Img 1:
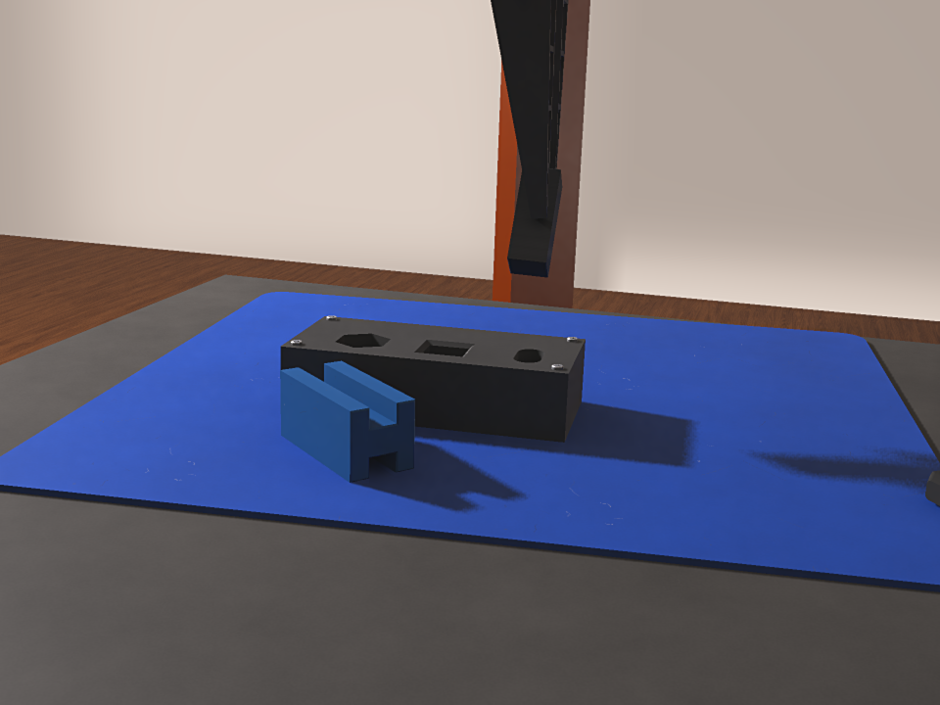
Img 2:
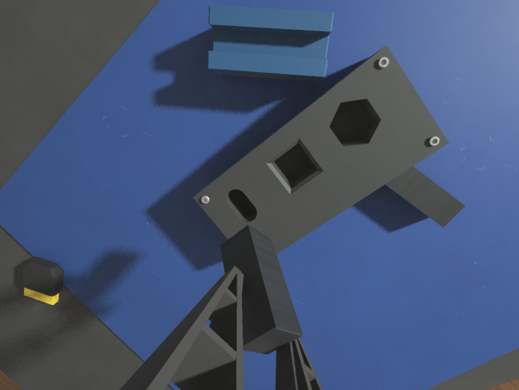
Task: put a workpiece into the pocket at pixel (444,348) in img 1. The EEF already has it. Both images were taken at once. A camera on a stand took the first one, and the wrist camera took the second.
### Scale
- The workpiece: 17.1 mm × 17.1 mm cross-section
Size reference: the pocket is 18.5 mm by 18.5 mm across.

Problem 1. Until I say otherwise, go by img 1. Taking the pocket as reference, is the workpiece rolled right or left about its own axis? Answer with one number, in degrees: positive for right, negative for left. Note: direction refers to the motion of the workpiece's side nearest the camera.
2.5
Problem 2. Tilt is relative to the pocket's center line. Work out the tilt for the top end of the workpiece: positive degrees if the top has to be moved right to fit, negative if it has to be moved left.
-7.3°
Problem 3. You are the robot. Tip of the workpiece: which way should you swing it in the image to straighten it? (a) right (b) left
a
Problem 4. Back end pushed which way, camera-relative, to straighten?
Toward the camera.
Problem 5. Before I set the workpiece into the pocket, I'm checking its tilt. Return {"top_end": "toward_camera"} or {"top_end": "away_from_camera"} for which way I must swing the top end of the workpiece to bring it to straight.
{"top_end": "toward_camera"}
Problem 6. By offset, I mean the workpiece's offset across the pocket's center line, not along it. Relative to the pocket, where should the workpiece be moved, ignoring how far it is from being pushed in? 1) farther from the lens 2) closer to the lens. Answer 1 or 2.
2
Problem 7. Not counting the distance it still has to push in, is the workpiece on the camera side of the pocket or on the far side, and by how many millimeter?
On the far side, 2 mm.
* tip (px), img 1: (527, 268)
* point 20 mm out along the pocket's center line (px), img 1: (446, 304)
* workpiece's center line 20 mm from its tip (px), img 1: (534, 227)
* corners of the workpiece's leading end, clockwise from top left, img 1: (507, 259), (545, 263), (547, 277), (510, 273)
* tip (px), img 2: (246, 241)
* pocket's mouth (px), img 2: (294, 167)
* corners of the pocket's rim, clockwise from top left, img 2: (271, 163), (298, 143), (318, 170), (291, 189)
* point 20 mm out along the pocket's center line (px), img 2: (294, 175)
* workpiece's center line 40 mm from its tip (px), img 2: (267, 327)
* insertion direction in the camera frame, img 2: [0.11, -0.28, 0.95]
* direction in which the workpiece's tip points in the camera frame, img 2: [-0.23, -0.67, 0.70]
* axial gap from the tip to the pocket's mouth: 37 mm
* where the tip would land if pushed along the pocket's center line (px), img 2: (256, 213)
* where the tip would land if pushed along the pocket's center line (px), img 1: (523, 349)
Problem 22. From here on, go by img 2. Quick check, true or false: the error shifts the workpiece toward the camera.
False
